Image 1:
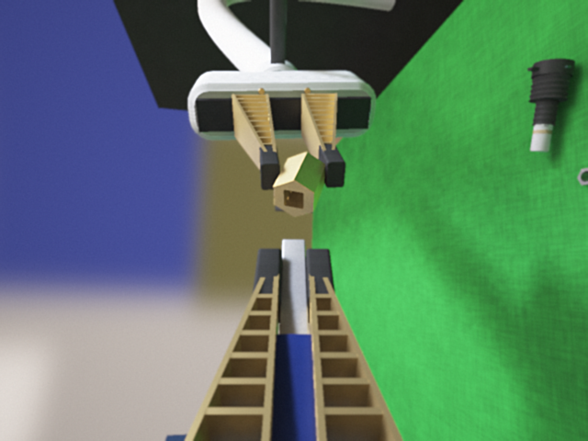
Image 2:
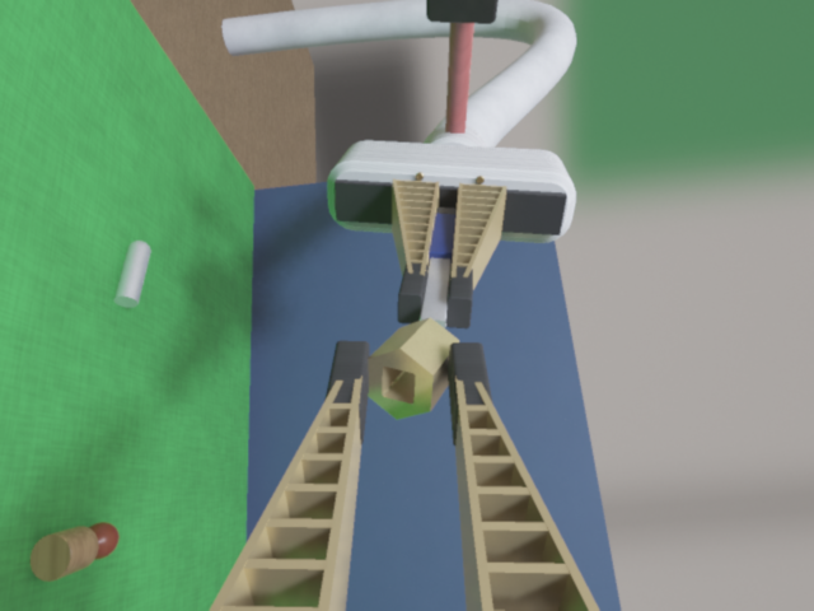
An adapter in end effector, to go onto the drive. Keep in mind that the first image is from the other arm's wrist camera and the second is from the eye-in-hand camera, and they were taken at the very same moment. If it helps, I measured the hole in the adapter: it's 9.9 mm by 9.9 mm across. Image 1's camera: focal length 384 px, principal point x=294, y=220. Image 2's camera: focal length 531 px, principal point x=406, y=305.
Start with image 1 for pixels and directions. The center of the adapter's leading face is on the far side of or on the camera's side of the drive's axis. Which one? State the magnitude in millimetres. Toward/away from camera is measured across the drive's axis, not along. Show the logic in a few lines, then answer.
Image 1: leading end at x=293, y=199, drive at x=294, y=248
Image 2: leading end at x=428, y=350, drive at x=432, y=330
Let g be the gap along the axis, d the offset away from image 1's camera, and s the offset to the right in image 1
s ≈ -0.1 mm
In image 1 it looks 23.4 mm out along the axis: 0.61 g - 0.79 d = 23.4
In image 2 it looks 6.3 mm out along the axis: 0.55 g + 0.83 d + 0.05 s = 6.3
Solving: g = 25.9 mm, d = -9.6 mm
Final answer: camera's side, 9.6 mm
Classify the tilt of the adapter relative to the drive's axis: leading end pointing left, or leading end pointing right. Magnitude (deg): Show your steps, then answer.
Leading end at x=293, y=199
20 mm back along its center line: x=304, y=175
If it were straight, that would be at x=293, y=179
The difference has a component of 10.8 px right
At about 1.94 px/mm, that's 10.8 / 1.94 = 5.6 mm
Its back end leans asin(5.6 / 20) = 16° that way, so its leading end points left
Final answer: left, 16°
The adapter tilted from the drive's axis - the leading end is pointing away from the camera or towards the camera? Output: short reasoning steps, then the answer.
Leading end at x=293, y=199
20 mm back along its center line: x=304, y=175
If it were straight, that would be at x=293, y=179
The difference has a component of 5.1 px towards the camera
At about 1.74 px/mm, that's 5.1 / 1.74 = 2.9 mm
Its back end leans asin(2.9 / 20) = 8° that way, so its leading end points away from the camera
Final answer: away
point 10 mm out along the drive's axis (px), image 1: x=294, y=235
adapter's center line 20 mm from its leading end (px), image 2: x=404, y=378
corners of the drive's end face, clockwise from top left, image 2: x=419, y=318, x=445, y=320, x=444, y=342, x=418, y=340
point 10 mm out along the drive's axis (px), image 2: x=430, y=346
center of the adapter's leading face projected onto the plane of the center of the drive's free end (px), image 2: x=433, y=308
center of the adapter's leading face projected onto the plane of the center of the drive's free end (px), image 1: x=293, y=230
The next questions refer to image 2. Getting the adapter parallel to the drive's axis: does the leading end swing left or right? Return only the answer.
left
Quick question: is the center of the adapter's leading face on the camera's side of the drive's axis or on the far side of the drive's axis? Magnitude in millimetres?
camera's side, 9.5 mm
